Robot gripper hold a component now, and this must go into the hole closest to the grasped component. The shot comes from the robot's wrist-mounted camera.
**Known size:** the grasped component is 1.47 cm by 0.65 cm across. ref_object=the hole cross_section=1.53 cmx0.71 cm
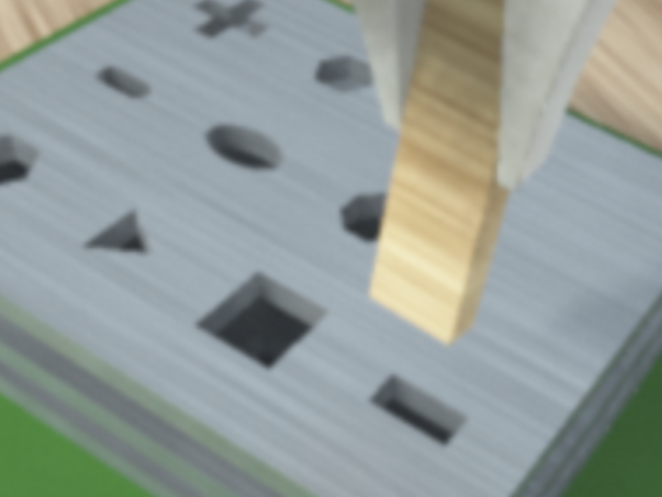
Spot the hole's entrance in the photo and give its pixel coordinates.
(418, 409)
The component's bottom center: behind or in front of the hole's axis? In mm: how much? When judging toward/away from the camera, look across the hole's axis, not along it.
0.4 mm behind
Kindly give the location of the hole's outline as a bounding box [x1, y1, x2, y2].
[366, 373, 469, 447]
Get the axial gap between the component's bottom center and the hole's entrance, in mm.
23.1
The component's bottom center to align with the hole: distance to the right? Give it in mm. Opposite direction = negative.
0.8
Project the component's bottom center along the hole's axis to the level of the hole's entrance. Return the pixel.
(413, 406)
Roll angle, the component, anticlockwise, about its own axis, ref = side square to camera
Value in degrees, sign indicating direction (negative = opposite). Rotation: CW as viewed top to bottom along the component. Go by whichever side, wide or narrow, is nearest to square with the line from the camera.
-27.8
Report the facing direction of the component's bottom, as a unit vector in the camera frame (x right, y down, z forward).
[-0.23, 0.77, 0.60]
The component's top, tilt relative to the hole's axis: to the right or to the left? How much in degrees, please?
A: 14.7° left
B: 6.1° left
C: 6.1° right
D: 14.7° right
C
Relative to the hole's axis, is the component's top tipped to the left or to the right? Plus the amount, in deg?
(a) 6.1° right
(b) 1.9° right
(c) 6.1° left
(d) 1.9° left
a
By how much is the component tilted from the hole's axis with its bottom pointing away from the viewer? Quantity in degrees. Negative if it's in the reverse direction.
-8.1
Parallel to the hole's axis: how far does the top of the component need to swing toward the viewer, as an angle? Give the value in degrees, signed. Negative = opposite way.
8.1
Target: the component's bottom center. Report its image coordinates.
(421, 313)
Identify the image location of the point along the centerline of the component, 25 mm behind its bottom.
(453, 173)
